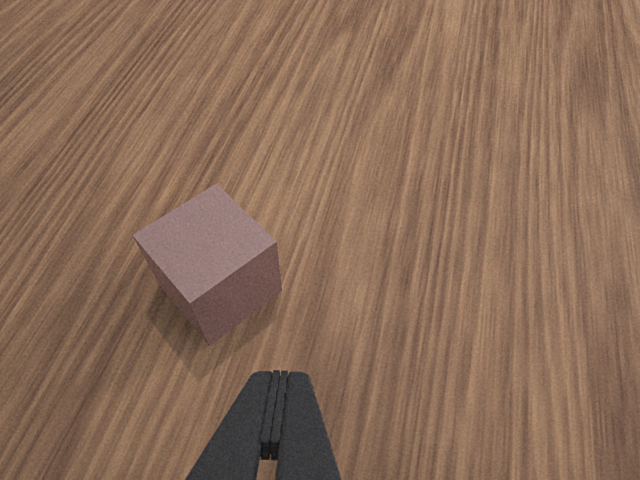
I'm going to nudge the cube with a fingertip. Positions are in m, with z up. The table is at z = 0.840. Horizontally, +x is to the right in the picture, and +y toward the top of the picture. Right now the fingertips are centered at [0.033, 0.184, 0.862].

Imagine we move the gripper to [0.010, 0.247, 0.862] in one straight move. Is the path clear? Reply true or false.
false
